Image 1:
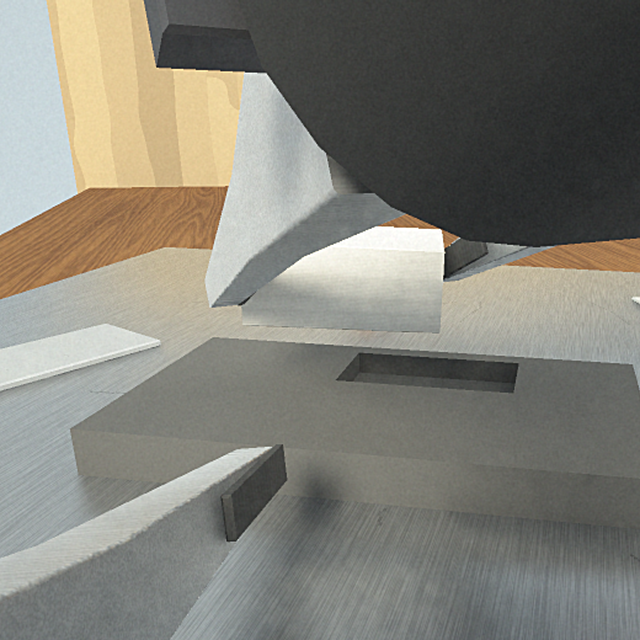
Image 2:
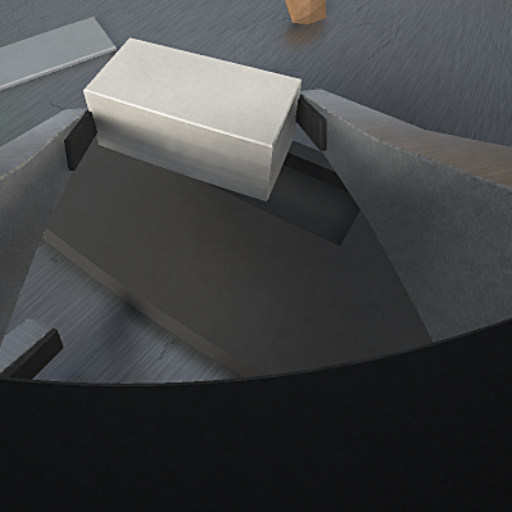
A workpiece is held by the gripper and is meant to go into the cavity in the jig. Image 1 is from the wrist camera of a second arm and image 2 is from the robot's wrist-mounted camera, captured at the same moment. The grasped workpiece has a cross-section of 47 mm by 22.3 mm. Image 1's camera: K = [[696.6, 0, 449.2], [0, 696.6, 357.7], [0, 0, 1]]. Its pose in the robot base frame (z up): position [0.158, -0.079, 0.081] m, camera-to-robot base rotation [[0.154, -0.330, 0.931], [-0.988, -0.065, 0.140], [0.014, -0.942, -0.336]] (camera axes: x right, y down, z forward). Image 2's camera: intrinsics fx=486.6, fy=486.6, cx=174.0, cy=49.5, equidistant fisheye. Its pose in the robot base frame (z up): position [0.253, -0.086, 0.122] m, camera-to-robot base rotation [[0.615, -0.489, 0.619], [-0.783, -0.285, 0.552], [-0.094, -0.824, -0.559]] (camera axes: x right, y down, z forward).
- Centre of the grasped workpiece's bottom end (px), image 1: [346, 314]
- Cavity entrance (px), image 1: [430, 371]
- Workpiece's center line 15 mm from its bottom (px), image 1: [346, 257]
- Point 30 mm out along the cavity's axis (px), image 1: [431, 265]
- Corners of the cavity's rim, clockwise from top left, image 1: [358, 352], [519, 363], [513, 393], [335, 380]
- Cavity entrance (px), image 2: [283, 182]
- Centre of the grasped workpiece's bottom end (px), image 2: [196, 142]
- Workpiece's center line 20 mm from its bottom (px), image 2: [191, 86]
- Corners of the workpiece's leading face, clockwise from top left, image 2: [139, 92], [294, 136], [266, 202], [98, 145]
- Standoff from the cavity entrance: 19.5 mm
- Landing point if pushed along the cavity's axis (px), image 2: [200, 189]
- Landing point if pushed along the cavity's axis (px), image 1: [349, 385]

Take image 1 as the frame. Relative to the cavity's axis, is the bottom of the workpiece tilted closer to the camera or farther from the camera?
Farther

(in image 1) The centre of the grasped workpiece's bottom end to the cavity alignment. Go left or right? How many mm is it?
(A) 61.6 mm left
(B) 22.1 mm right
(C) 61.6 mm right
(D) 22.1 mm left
B

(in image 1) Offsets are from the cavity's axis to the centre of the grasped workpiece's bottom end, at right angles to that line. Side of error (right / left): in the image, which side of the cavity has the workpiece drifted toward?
Left

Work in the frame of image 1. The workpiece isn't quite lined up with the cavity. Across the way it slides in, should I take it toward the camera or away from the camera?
away

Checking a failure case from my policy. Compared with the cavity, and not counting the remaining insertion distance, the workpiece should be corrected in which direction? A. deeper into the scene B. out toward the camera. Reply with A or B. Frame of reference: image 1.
A

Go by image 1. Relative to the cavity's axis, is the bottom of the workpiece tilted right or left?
Left

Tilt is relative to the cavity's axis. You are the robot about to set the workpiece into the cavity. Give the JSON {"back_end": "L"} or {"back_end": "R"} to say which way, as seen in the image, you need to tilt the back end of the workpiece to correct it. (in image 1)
{"back_end": "L"}

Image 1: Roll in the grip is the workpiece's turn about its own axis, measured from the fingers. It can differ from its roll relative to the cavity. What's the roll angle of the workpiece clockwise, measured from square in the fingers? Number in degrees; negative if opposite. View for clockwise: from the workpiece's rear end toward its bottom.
+28

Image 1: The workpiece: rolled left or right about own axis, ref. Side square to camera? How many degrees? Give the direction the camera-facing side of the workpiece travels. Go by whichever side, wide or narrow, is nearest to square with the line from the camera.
Left, 5°

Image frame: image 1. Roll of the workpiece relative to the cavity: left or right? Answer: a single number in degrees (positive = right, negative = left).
+11

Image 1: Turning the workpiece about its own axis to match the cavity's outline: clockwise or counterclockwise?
Clockwise
